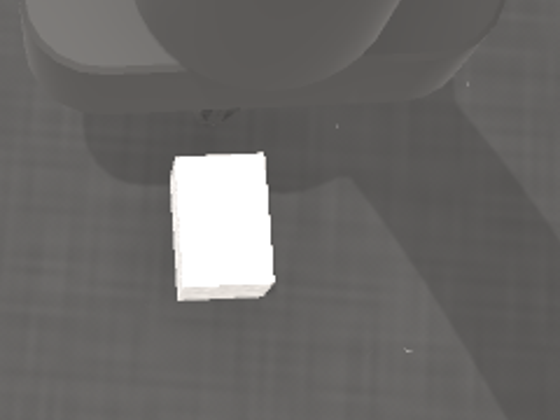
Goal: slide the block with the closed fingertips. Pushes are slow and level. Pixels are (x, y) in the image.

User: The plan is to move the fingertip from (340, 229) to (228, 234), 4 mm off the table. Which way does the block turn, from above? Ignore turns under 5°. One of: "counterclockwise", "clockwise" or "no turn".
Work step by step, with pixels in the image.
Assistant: In the image, it goes mostly left.
The center of mass is at (219, 228). Projected to the push's height, it's at (216, 234).
The push's line passes through the center of mass.
Pushing left, through the center of mass, slides it with almost no turn.
Answer: no turn
